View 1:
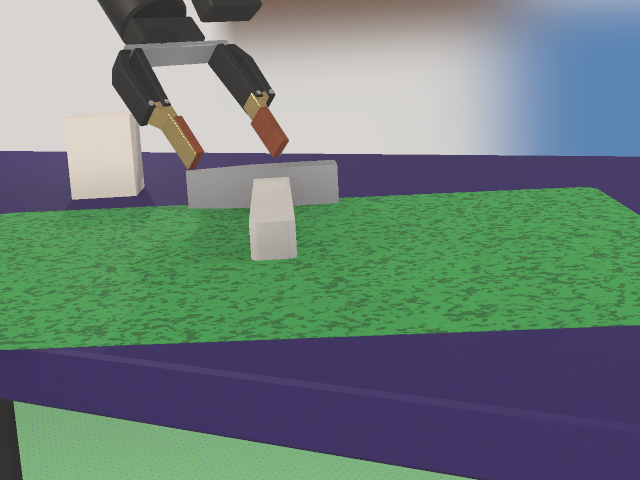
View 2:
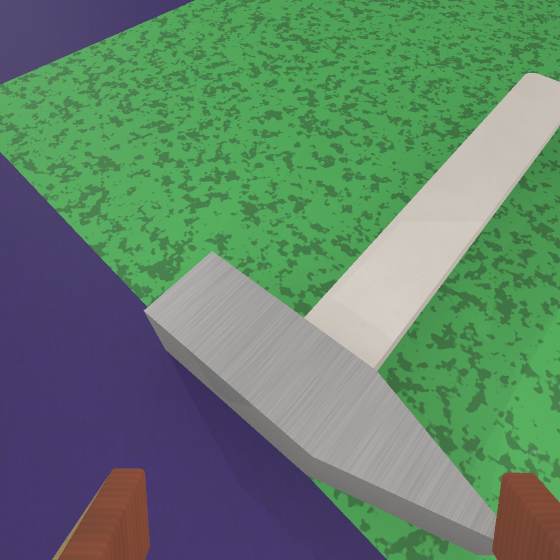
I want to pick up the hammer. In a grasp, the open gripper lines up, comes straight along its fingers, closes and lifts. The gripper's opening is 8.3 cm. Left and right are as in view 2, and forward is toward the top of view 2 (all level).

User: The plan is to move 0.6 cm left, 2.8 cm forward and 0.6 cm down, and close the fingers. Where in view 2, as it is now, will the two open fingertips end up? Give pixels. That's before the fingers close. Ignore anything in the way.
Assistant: (147, 400) and (438, 403)

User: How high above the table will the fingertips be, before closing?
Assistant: 3.4 cm

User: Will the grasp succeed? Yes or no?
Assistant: No

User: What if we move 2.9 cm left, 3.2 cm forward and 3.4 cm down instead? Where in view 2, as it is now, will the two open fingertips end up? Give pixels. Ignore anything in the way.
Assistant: (104, 413) and (343, 415)

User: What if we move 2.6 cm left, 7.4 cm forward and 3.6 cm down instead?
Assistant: (139, 310) and (343, 312)

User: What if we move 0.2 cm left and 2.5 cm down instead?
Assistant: (165, 516) and (452, 519)
